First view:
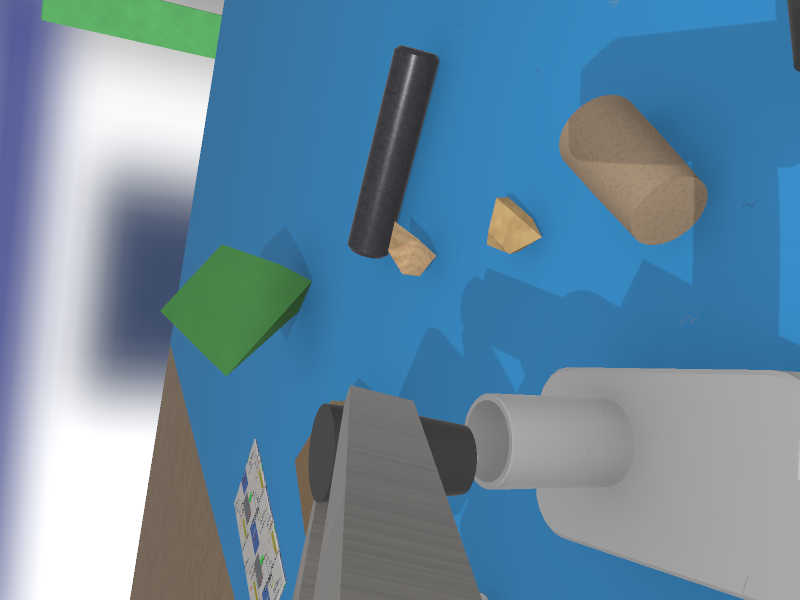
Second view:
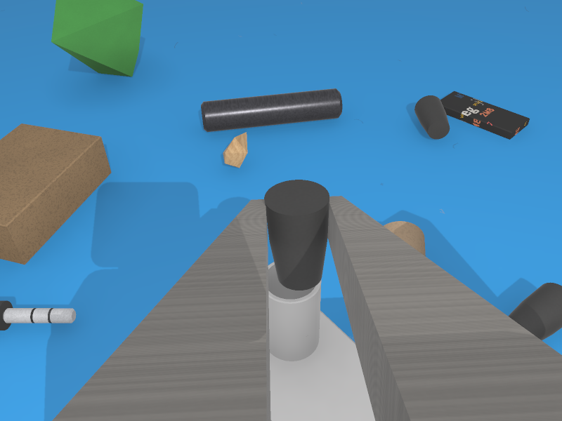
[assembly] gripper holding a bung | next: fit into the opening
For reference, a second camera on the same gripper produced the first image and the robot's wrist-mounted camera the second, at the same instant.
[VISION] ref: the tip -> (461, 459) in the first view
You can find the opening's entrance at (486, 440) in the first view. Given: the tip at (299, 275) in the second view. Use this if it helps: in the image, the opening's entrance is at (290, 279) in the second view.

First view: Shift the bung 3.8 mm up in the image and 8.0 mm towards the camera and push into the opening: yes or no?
No. That move goes the wrong way. Tilt the bung's back end 3 deg down in the image and 5 deg towards the camera, pivoting on its tip. Move the bung 3.8 mm up in the image and 8.0 mm away from the camera. Then push it straight in.

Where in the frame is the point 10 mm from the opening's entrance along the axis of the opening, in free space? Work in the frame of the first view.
(445, 440)

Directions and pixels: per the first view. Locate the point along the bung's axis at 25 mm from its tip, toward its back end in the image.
(339, 453)

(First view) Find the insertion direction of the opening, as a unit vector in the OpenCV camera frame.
[0.90, 0.09, 0.43]

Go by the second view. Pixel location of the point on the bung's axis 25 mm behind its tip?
(297, 207)

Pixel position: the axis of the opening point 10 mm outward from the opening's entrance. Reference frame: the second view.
(290, 257)

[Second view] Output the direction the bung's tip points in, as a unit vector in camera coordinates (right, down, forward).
[0.05, 0.82, 0.57]

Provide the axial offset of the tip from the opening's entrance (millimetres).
10.9 mm

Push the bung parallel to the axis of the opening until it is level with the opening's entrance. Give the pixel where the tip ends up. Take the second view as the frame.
(299, 298)

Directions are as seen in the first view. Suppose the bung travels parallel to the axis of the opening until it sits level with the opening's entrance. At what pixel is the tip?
(507, 459)

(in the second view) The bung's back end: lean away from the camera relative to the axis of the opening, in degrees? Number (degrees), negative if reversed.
5

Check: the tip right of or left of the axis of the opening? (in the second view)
right
